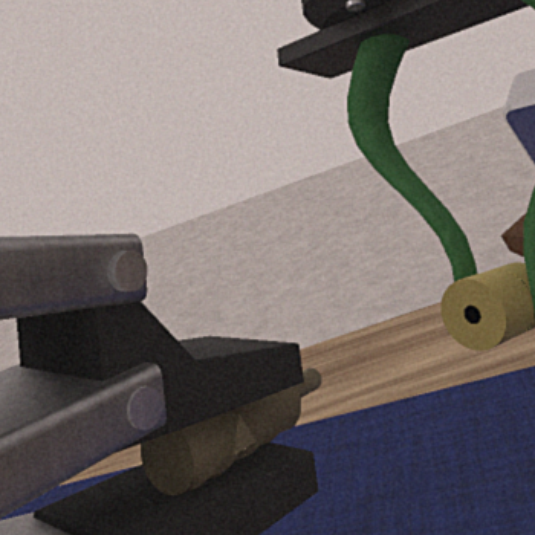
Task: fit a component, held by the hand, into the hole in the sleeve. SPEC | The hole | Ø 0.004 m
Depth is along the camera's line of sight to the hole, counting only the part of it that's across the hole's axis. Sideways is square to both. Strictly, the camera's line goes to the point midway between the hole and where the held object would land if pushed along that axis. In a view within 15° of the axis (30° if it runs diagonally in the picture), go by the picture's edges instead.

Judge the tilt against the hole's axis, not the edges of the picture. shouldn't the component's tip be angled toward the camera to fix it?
yes
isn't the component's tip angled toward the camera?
no
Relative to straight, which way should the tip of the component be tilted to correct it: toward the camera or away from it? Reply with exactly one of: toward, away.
toward
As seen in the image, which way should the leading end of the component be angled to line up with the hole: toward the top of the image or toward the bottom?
bottom
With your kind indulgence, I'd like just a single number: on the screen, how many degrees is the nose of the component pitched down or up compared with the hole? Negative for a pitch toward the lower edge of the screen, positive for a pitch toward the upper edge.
+4°
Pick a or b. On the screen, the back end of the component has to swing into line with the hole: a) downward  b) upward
b
